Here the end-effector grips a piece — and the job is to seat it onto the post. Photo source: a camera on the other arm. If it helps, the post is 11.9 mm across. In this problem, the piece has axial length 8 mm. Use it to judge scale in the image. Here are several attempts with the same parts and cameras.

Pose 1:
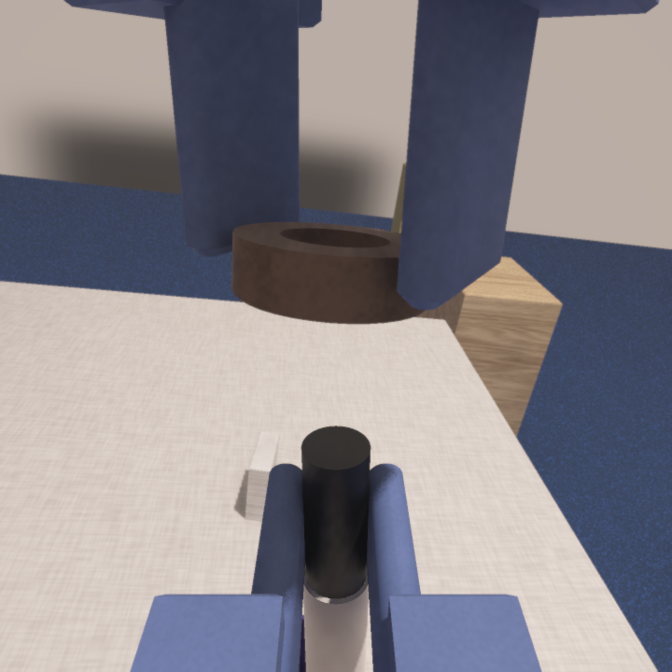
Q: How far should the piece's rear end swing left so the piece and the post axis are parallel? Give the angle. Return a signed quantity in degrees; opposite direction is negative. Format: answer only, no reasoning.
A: 5
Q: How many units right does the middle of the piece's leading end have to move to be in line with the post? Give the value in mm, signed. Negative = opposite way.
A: 0.8
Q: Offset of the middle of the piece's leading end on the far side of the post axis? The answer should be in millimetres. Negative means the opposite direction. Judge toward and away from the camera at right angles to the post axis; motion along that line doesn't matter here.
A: -1.2
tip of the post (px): (336, 446)
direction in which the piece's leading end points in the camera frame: [-0.08, 0.94, 0.32]

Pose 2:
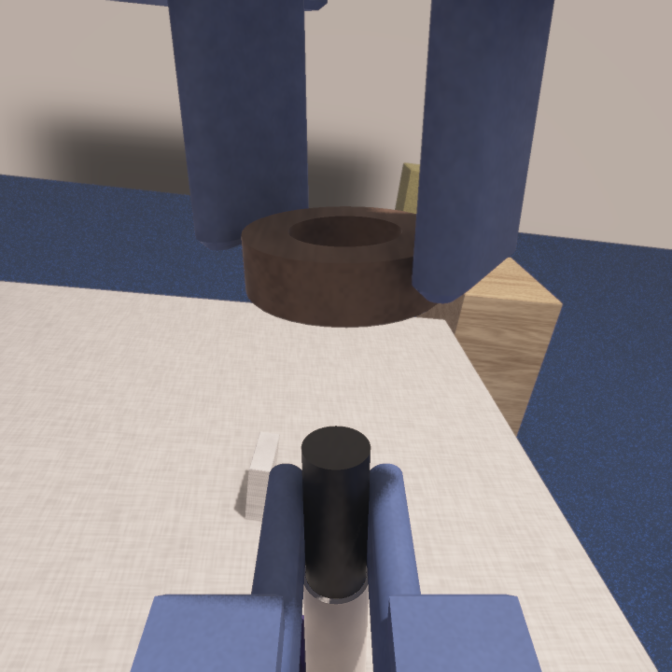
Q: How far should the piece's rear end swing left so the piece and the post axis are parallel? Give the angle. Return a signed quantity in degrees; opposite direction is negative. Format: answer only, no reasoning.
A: 0
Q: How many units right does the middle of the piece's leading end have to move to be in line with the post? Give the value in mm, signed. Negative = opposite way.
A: -1.3
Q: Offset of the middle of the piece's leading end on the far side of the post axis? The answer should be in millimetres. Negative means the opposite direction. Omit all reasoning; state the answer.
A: -1.1
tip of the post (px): (336, 446)
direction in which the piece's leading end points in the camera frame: [0.01, 0.90, 0.44]

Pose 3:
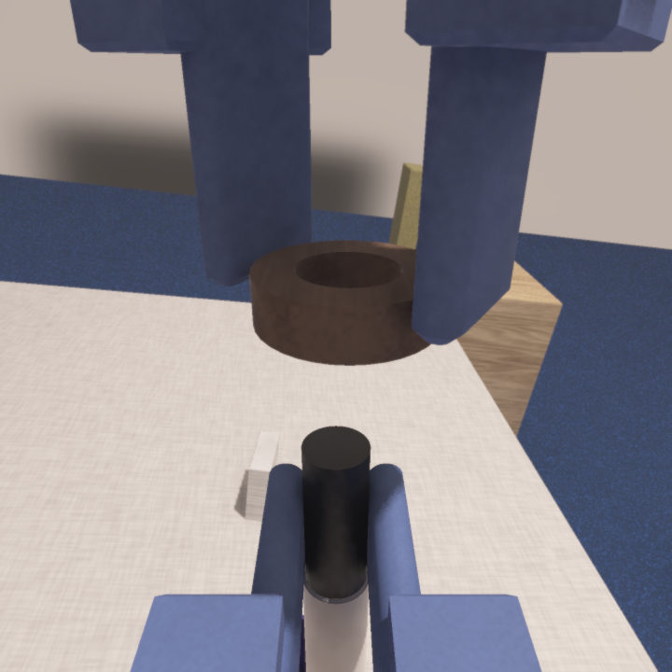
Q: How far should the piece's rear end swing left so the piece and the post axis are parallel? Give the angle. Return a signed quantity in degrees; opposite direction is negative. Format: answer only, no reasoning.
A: 0
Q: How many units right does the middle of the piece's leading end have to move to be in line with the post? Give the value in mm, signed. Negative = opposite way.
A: -1.7
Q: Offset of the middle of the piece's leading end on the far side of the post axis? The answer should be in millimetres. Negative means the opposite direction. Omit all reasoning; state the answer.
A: 0.0
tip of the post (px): (336, 446)
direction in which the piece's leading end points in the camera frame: [0.00, 0.90, 0.45]

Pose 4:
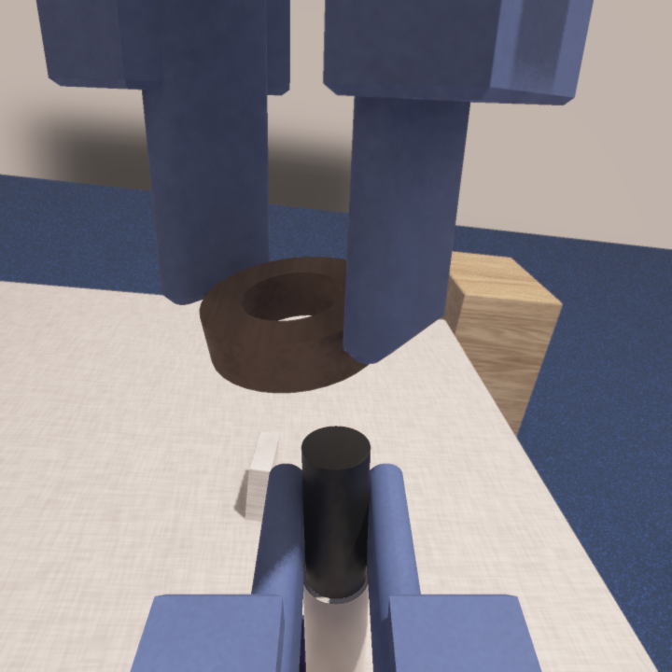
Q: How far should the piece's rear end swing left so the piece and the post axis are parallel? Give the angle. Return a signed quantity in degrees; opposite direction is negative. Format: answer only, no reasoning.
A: -6
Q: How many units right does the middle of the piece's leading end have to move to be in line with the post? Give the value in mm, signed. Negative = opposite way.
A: 5.8
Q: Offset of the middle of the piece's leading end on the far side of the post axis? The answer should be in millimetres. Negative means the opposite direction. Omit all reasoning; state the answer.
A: 4.0
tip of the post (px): (336, 446)
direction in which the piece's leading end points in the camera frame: [0.10, 0.84, 0.53]

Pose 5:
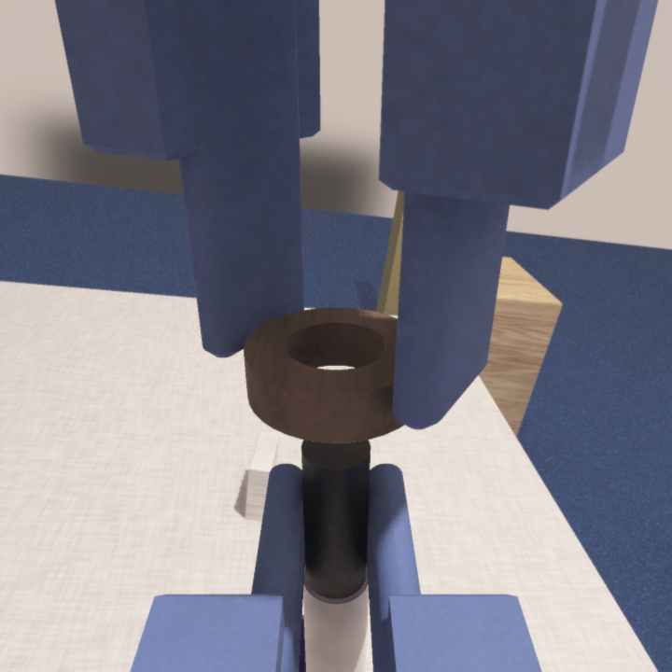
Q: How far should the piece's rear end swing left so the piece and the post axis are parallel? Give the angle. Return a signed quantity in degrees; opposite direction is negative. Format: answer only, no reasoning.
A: 0
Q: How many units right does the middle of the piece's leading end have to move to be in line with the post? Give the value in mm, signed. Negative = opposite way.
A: 0.0
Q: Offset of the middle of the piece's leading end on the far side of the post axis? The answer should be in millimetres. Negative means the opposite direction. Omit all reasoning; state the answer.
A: 0.0
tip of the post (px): (336, 446)
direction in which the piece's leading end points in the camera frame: [0.00, 0.89, 0.45]

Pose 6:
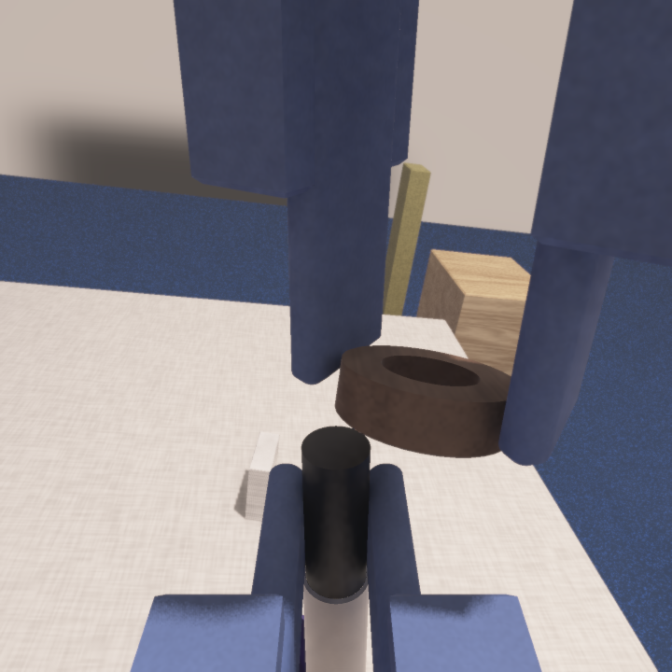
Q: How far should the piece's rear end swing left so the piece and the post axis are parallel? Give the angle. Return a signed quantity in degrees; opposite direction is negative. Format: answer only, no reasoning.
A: 7
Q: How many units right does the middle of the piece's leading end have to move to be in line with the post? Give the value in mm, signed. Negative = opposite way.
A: -13.8
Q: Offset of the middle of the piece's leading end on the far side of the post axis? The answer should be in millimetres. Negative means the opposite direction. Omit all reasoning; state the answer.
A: -0.9
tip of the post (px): (336, 446)
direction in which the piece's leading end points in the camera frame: [-0.14, 0.97, 0.22]

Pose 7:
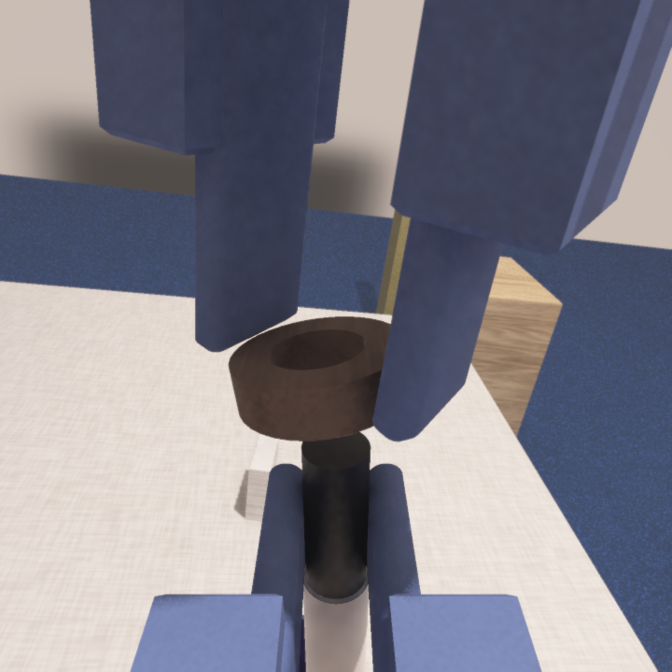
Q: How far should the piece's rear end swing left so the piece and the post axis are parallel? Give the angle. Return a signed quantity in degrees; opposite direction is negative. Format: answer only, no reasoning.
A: -7
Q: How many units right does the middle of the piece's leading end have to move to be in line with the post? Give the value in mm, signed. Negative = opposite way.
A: 1.9
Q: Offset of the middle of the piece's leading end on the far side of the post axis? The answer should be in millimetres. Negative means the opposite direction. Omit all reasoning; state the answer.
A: 1.2
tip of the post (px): (336, 446)
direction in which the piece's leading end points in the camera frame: [0.13, 0.92, 0.37]

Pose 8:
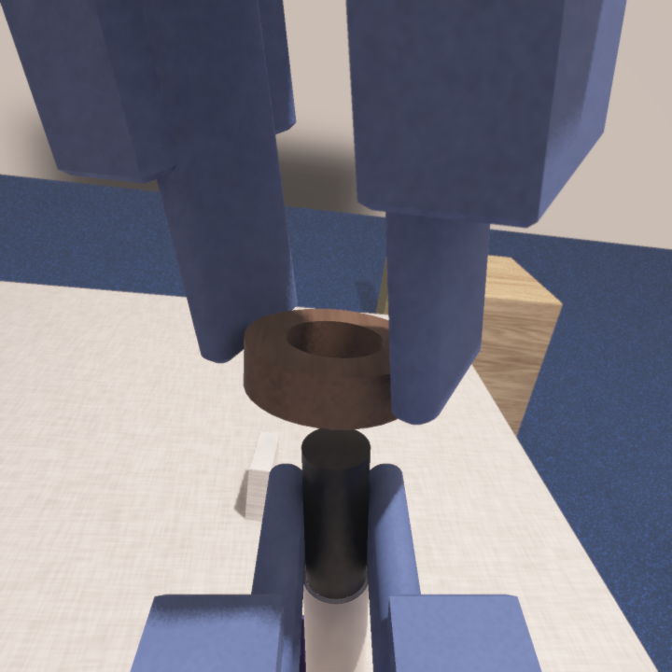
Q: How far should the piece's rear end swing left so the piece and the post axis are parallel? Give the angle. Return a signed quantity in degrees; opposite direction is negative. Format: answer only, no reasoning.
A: 5
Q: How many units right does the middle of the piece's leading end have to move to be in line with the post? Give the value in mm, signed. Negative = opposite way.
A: 0.8
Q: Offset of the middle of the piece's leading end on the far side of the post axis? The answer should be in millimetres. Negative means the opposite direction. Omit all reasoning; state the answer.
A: 1.2
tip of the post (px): (336, 446)
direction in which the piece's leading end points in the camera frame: [-0.08, 0.93, 0.36]
